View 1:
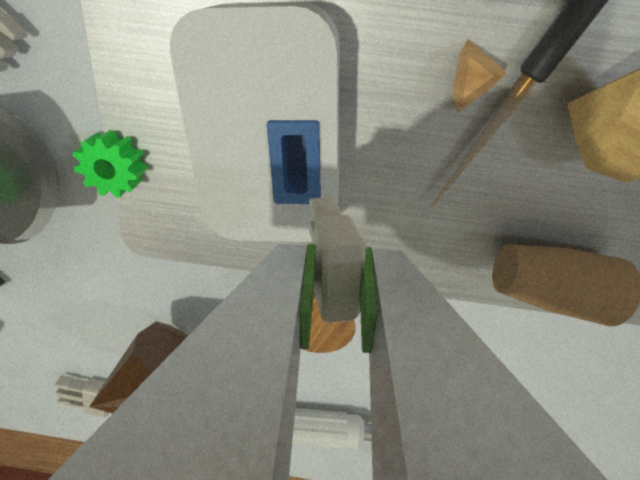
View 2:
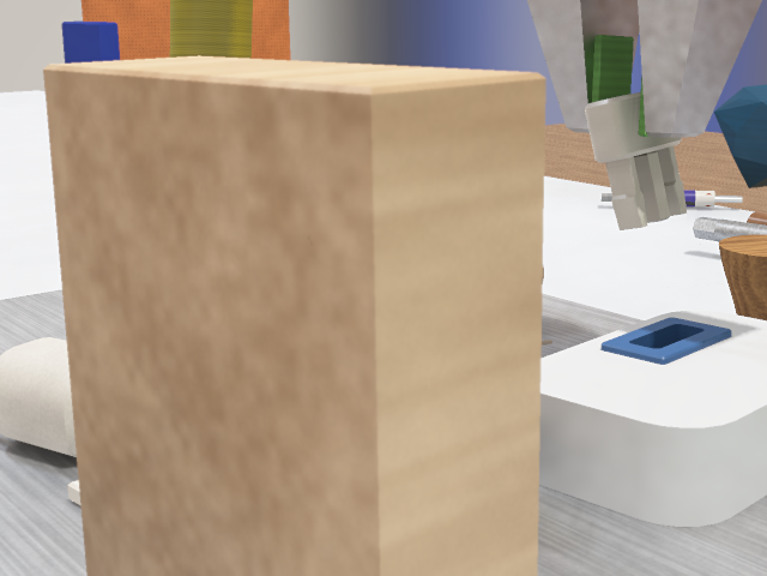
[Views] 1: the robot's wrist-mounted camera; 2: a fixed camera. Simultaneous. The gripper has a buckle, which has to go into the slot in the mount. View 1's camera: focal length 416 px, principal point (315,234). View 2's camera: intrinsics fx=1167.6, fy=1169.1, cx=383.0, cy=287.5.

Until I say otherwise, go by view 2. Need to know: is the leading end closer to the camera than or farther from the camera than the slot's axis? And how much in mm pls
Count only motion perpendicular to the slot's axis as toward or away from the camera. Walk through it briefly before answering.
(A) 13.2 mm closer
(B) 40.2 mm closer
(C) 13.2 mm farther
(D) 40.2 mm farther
View 2: leading end at (653,221), slot at (667,335)
View 1: leading end at (320,225), slot at (294,165)
Let g be the gap along the axis, d the offset away from view 2's camera, and s the offset to the right in view 2
s ≈ -4.3 mm
In view 2 it looks 26.9 mm out along the axis: 0.96 g + 0.28 d = 26.9
In view 1 it looks 13.0 mm across the axis (right is positive): 0.78 d - 0.63 s = 13.0
Solving: g = 24.2 mm, d = 13.2 mm
Answer: C
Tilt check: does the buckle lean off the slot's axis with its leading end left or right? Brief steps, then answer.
Leading end at (653,221)
30 mm back along its center line: (628,97)
If it were straight, that would be at (658,94)
The difference has a component of 30.7 px left
At about 4.39 px/mm, that's 30.7 / 4.39 = 7.0 mm
Its rear end leans asin(7.0 / 30) = 13° that way, so its leading end points right
Answer: right
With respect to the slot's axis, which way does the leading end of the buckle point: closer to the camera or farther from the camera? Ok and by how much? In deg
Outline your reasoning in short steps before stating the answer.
If it were straight, the buckle would be seen about 79° from end-on
It's seen about 85° from end-on
Its rear end leans 85 - 79 = 6° farther from the camera, so its leading end points closer to the camera
Answer: 6° closer
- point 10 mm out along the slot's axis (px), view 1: (290,177)
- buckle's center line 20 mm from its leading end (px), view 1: (334,261)
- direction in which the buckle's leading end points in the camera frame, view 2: [0.22, 0.97, 0.09]
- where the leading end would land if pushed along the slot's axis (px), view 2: (649,319)
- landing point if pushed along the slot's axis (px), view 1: (326,189)
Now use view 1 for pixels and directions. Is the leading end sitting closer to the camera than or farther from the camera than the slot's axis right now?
farther
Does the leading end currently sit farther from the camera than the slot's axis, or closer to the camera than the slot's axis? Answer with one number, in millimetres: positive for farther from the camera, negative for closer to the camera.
6.3
